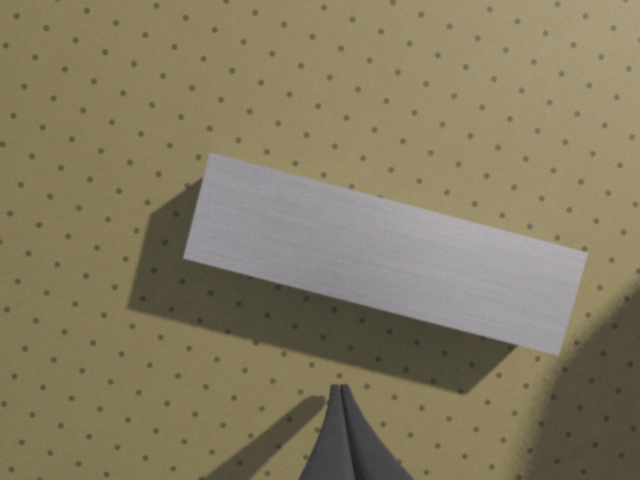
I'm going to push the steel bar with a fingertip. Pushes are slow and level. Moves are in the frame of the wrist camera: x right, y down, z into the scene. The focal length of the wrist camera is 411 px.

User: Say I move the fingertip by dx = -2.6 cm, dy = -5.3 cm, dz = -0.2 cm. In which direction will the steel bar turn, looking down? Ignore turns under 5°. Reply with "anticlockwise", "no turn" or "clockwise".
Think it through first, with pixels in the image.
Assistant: The push goes from (339, 389) to (264, 237).
In the image, it goes mostly up.
The center of mass is at (381, 253).
The push's line passes left of the center of mass.
Pushing up, left of the center of mass, turns it clockwise.
Answer: clockwise
